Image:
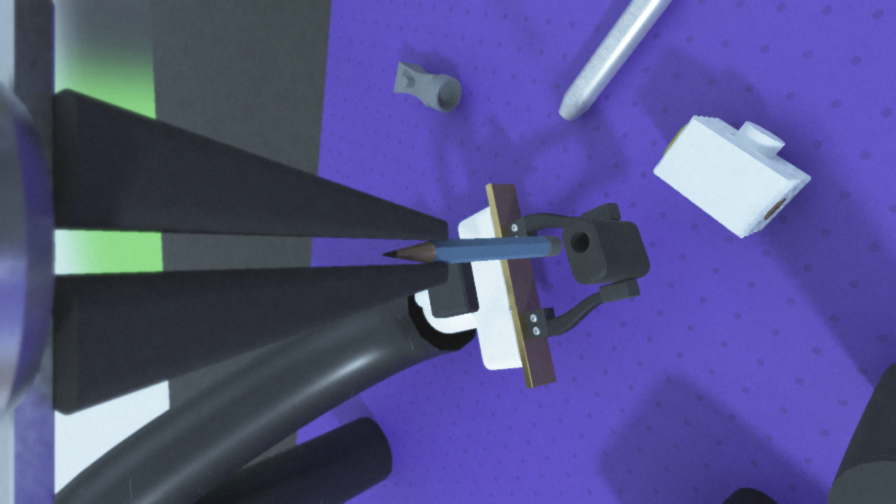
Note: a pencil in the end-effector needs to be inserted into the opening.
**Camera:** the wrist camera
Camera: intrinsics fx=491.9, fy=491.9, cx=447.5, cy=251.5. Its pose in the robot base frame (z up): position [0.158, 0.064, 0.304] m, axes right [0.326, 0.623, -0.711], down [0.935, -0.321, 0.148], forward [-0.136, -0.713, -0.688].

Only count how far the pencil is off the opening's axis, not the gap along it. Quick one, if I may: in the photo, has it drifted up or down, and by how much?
Down, 1.9 mm
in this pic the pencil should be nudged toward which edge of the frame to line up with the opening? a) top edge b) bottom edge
a
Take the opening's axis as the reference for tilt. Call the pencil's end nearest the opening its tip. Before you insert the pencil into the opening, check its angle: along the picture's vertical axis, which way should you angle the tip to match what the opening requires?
Down
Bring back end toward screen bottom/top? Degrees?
Toward screen top, 2°
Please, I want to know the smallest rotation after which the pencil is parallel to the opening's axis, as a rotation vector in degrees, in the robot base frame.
[-2, -2, 0]
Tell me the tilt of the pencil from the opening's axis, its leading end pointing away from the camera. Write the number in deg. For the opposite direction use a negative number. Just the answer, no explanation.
-1
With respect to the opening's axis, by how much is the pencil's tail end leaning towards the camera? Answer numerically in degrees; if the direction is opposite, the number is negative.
-1
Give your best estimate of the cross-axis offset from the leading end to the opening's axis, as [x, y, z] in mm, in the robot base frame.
[-1.6, 1.2, -0.2]
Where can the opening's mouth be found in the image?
(579, 242)
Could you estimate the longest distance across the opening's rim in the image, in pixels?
22
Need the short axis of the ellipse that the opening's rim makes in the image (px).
19
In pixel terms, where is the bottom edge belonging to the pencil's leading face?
(555, 253)
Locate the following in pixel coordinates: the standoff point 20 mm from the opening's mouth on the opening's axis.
(554, 241)
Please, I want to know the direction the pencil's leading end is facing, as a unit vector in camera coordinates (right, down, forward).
[0.77, -0.04, 0.64]
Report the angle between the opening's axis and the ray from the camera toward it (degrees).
34
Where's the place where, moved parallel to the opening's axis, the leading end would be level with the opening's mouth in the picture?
(578, 246)
